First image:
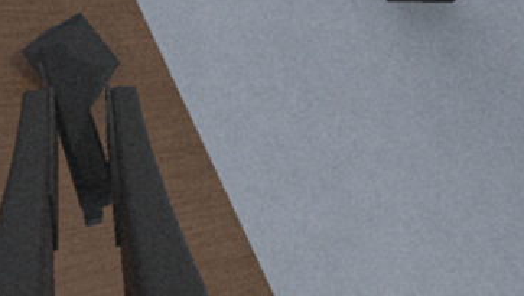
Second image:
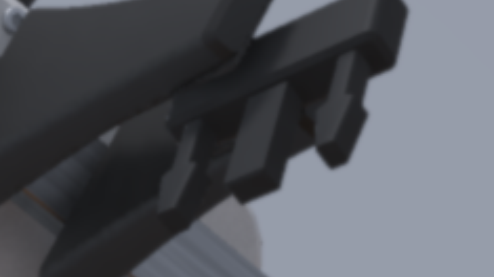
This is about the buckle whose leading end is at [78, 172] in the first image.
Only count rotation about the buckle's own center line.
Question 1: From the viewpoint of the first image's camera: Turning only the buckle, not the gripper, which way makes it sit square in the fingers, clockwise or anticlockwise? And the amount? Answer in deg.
13.4 deg clockwise
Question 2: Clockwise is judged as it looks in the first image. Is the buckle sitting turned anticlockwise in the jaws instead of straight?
yes
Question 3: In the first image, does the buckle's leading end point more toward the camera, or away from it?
away
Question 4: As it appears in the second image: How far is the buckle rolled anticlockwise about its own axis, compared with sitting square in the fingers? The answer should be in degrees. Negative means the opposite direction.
-13.4
